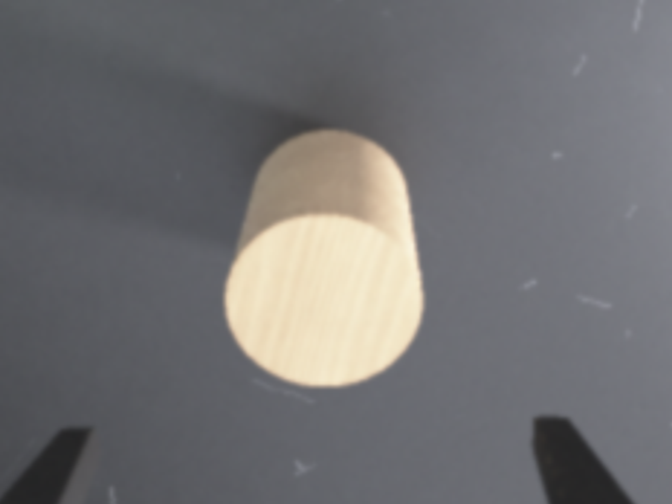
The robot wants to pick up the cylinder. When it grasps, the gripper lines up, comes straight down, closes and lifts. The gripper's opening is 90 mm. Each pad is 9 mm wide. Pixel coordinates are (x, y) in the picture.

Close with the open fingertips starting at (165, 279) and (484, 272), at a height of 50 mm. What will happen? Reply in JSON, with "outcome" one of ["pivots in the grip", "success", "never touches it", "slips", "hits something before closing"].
{"outcome": "success"}
